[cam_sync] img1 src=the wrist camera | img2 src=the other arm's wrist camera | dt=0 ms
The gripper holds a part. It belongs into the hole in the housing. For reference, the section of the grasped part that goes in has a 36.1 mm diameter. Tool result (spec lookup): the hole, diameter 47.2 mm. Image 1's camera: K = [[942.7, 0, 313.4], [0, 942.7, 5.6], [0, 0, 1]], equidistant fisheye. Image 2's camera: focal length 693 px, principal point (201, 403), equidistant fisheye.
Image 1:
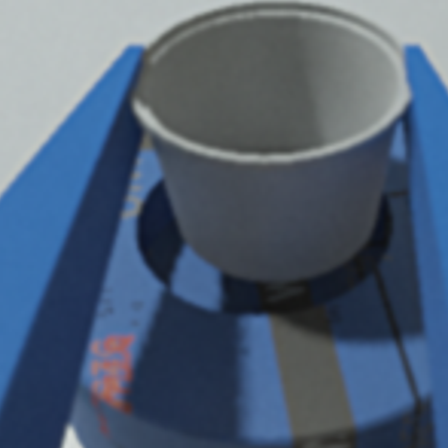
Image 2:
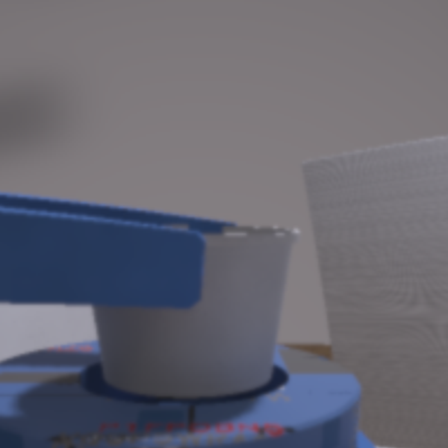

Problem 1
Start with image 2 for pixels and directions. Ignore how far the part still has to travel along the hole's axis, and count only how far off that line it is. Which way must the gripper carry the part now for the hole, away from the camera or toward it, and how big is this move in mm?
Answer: Away from the camera, 2.7 mm.
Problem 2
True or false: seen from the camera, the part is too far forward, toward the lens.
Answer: True
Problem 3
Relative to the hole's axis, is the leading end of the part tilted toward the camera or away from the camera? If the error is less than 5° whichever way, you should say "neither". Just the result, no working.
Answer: neither
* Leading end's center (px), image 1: (276, 210)
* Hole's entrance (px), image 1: (263, 219)
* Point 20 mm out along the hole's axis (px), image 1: (258, 133)
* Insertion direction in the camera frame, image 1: [0.01, 0.87, 0.50]
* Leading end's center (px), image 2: (187, 373)
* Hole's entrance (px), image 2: (182, 374)
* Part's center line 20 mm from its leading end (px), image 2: (187, 282)
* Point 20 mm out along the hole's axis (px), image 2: (181, 284)
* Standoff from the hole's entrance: 0.7 mm
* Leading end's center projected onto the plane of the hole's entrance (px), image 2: (187, 377)
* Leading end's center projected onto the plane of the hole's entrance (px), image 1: (277, 213)
